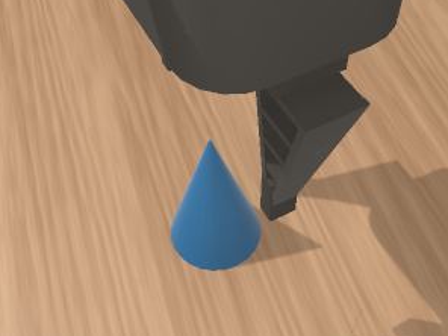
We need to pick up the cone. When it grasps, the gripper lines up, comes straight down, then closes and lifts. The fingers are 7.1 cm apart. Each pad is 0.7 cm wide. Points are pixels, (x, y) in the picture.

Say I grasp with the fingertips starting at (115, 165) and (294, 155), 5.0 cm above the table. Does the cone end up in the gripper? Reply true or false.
true
